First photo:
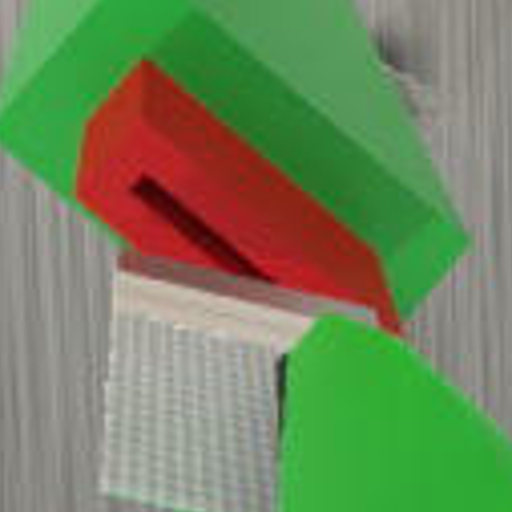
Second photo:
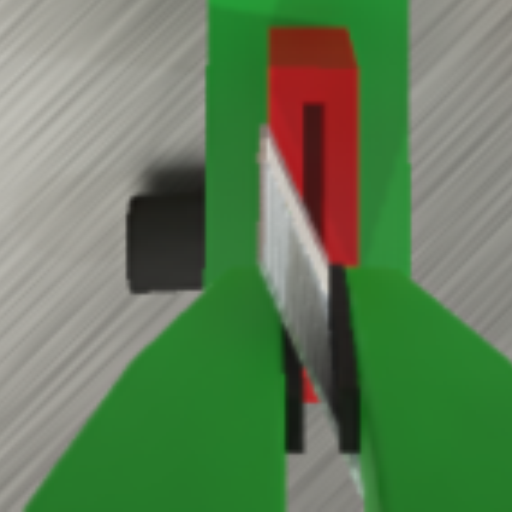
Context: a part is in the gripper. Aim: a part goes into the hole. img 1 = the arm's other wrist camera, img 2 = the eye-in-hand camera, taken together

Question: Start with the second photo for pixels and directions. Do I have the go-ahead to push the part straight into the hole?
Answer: No. Twist the part 25 degrees clockwise, as seen from its back end. Then push it straight in.
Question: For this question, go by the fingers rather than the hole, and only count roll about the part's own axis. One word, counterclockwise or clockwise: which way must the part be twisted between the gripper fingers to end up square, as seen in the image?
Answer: clockwise
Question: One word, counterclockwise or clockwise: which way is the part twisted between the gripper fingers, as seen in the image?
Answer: counterclockwise
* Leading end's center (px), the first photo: (246, 282)
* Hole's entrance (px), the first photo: (241, 270)
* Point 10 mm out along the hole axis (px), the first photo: (249, 333)
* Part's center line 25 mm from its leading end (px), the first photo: (271, 475)
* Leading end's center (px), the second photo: (313, 237)
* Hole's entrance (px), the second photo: (313, 233)
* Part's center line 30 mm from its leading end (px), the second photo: (330, 417)
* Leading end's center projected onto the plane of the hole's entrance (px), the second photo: (313, 230)
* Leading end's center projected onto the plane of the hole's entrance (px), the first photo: (244, 272)
